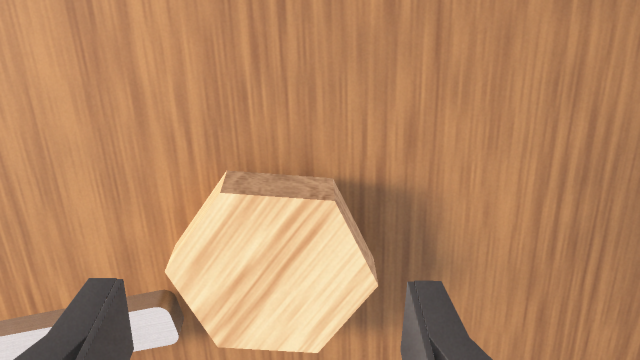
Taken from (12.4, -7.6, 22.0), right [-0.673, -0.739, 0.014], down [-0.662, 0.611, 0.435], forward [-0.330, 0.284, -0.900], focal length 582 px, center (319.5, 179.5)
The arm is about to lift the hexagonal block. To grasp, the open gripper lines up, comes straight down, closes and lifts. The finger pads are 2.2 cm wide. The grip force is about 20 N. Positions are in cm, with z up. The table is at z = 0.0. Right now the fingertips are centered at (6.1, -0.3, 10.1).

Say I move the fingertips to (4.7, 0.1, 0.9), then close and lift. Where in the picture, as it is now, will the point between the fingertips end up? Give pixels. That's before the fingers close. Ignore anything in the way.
(300, 195)

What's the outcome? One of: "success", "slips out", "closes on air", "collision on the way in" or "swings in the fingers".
collision on the way in

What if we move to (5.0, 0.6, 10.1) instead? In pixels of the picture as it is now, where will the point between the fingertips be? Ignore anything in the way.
(272, 355)

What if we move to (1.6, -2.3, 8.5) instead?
(426, 333)

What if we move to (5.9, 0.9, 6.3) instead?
(254, 262)

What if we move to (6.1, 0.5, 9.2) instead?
(248, 309)
